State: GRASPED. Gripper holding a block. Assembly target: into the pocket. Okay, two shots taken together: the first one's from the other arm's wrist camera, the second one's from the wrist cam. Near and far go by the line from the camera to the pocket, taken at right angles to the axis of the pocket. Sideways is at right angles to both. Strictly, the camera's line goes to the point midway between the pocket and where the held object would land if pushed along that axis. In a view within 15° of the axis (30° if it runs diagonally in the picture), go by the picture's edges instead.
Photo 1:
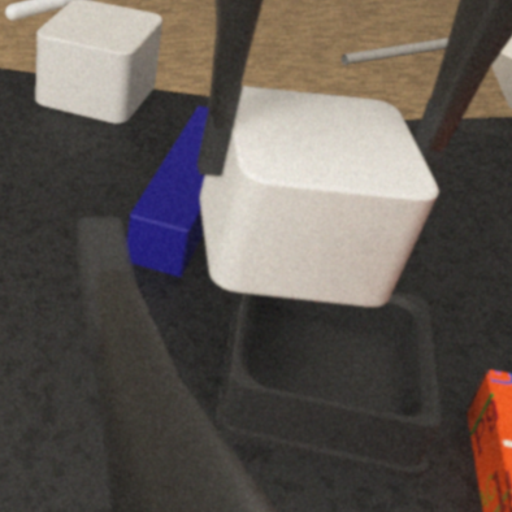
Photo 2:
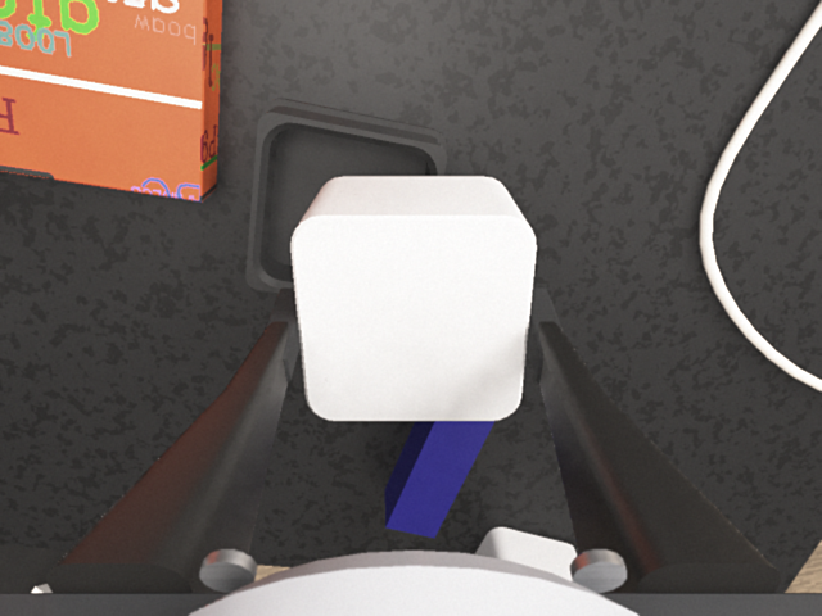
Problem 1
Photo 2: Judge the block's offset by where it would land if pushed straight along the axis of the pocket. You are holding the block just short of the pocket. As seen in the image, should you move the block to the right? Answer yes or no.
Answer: No
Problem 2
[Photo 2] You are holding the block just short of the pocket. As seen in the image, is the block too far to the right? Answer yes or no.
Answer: Yes
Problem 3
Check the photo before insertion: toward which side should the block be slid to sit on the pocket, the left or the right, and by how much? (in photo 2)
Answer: The left, 20.3 mm
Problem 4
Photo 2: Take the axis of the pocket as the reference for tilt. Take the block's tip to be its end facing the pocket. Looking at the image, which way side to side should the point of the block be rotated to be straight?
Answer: Left
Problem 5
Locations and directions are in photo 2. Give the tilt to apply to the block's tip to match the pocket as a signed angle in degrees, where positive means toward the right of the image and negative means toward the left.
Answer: -3.7°
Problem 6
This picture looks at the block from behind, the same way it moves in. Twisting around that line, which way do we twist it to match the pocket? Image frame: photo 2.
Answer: Clockwise.
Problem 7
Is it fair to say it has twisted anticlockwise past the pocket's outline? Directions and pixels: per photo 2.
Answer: Yes
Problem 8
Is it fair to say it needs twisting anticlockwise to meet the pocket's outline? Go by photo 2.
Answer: No
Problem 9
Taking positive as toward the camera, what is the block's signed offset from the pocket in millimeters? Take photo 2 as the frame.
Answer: -2.9 mm
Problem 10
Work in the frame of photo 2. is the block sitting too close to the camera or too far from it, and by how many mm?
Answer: too far from the camera, 2.9 mm
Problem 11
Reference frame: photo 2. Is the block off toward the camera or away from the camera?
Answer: away from the camera
